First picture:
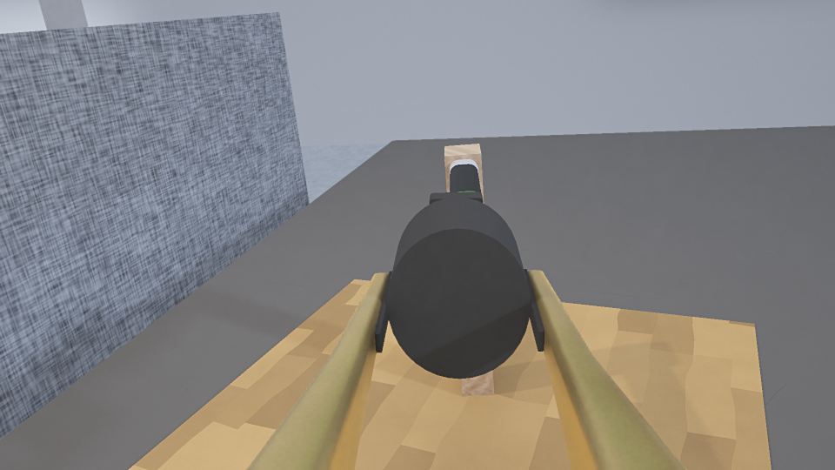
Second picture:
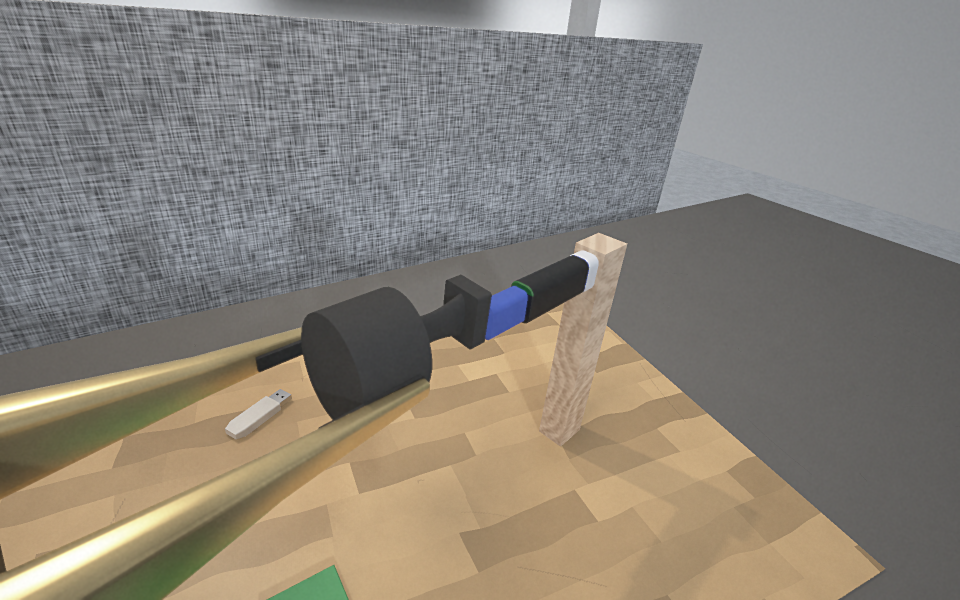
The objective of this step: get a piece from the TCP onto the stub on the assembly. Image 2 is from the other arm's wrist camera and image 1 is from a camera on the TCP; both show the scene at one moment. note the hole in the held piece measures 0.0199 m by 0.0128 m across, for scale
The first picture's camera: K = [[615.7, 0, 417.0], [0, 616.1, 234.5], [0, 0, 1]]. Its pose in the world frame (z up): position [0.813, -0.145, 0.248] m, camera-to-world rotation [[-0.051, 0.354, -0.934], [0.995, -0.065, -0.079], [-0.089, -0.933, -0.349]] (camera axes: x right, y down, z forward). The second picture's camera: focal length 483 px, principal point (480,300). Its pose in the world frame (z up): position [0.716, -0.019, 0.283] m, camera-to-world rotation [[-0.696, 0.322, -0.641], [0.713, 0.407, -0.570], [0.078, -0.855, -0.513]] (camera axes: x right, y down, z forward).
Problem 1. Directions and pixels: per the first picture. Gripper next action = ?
Turn the piece 3° counterclockwise, as seen from its rear end. Move the piece 5 mm right and 6 mm away from the camera. Then guide it straight on.

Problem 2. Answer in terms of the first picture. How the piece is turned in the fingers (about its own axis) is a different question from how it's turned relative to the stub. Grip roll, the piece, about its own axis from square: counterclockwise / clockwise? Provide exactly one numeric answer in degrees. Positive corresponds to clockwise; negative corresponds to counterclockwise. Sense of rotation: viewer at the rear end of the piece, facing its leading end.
0
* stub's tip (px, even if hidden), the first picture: (468,237)
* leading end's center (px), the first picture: (456,225)
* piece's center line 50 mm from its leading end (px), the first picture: (457,274)
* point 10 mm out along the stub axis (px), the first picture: (469,246)
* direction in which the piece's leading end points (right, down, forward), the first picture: [0.05, -0.34, 0.94]
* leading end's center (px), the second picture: (472,308)
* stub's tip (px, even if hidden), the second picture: (480,322)
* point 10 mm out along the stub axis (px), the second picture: (465,330)
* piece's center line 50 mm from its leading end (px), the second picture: (384,348)
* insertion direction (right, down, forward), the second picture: [0.70, -0.32, 0.64]
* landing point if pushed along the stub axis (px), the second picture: (474,307)
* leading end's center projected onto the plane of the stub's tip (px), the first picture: (456,224)

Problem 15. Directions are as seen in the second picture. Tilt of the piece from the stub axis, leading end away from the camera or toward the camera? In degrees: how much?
away, 1°
